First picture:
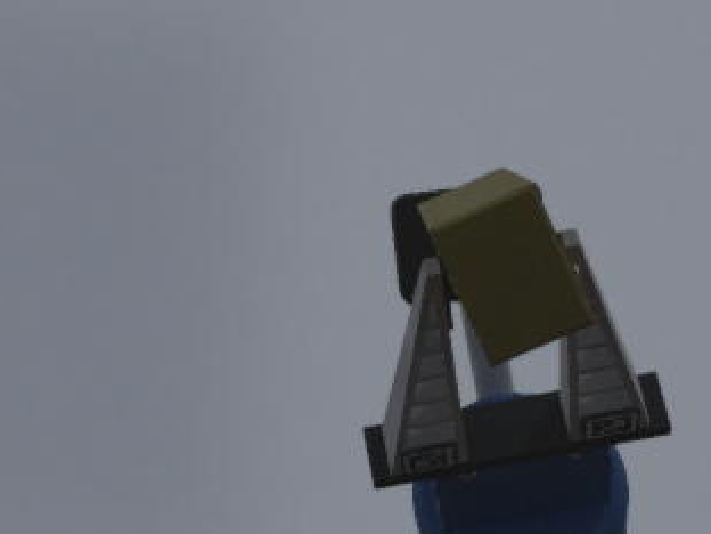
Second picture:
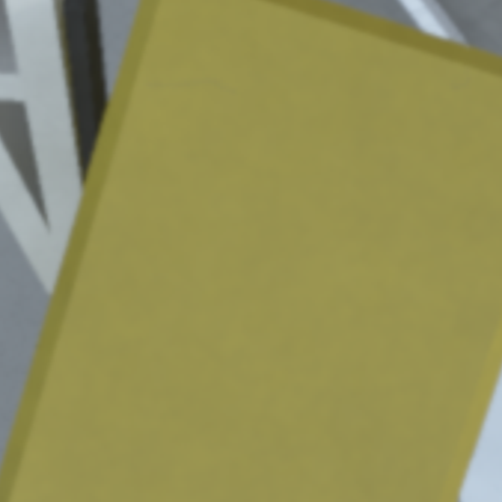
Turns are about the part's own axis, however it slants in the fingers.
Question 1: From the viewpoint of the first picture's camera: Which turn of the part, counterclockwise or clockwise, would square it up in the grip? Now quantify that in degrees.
12.6 degrees clockwise
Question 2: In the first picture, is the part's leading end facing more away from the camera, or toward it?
toward
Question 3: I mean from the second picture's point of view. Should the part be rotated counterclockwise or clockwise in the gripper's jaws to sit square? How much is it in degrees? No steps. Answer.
12.6 degrees counterclockwise
